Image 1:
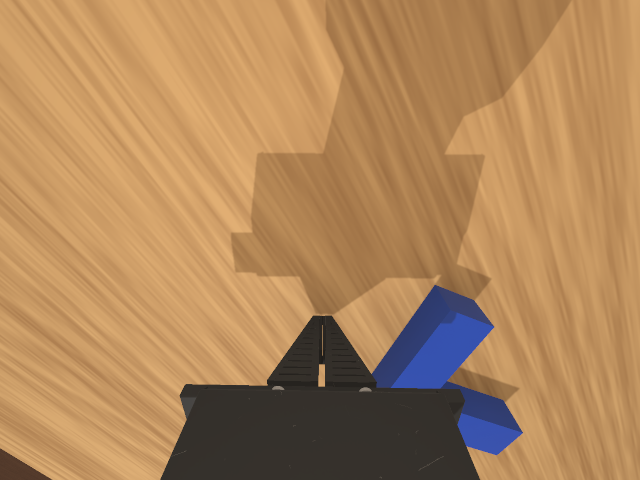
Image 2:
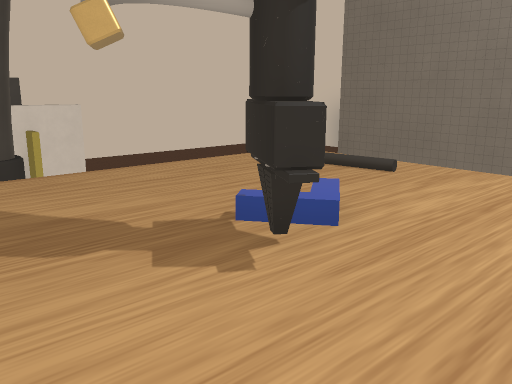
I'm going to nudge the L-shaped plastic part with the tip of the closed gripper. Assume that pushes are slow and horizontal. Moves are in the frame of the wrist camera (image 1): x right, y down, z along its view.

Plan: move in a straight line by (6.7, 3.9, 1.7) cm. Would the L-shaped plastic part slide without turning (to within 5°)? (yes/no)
yes

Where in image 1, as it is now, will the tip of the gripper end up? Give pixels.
(427, 375)

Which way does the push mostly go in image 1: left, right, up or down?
right

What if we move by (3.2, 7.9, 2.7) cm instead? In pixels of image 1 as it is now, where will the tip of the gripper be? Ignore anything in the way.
(369, 427)

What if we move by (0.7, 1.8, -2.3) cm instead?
(335, 372)
